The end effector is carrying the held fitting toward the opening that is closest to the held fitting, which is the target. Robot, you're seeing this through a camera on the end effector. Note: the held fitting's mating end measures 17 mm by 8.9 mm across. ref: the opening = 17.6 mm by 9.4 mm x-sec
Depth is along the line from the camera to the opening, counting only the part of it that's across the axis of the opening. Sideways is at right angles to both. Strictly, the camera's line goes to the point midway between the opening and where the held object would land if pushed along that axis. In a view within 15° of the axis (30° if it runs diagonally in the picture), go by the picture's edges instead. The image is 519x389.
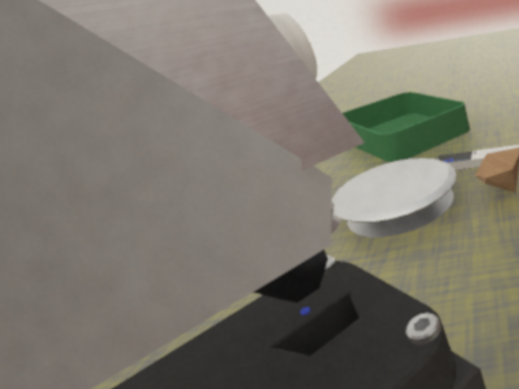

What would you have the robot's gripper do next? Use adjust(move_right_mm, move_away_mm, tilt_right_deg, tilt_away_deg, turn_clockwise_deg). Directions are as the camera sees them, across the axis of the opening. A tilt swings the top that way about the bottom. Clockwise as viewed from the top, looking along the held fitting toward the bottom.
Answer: adjust(0.0, 0.0, 0, 0, 0)

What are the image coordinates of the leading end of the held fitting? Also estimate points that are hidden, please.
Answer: x=304, y=292

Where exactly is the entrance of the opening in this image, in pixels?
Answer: x=323, y=325

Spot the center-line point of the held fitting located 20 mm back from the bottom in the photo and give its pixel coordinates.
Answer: x=255, y=206

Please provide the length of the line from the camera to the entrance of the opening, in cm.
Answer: 9.6 cm

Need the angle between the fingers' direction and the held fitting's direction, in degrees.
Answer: 57

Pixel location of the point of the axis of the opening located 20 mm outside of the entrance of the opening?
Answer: x=281, y=251

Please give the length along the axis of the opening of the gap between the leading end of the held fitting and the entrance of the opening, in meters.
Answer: 0.0098

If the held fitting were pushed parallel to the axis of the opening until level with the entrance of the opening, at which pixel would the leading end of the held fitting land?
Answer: x=323, y=326

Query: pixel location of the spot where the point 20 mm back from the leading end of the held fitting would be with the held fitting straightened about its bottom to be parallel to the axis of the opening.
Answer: x=255, y=206
